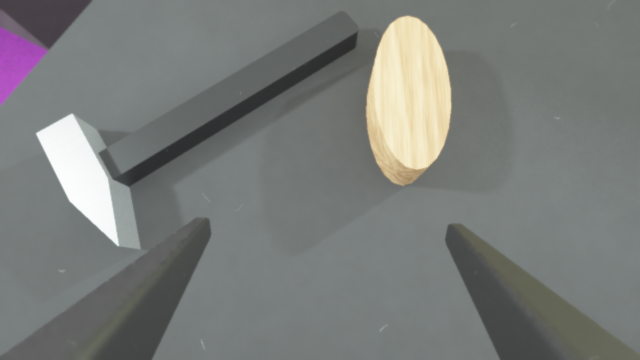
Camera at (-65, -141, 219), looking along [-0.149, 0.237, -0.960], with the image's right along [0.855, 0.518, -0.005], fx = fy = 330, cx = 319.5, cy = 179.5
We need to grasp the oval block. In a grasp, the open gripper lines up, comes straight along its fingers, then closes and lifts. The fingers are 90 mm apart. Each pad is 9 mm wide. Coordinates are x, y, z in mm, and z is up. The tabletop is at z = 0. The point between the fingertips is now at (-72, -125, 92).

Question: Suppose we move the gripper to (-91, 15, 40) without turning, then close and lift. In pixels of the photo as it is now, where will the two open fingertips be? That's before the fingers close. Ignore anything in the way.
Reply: (342, 37) and (483, 39)

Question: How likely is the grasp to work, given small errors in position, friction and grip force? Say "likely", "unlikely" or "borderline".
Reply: unlikely

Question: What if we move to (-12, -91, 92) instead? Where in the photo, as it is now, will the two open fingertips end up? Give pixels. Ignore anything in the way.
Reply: (391, 231) and (630, 237)

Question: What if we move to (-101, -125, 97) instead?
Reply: (145, 185) and (380, 191)
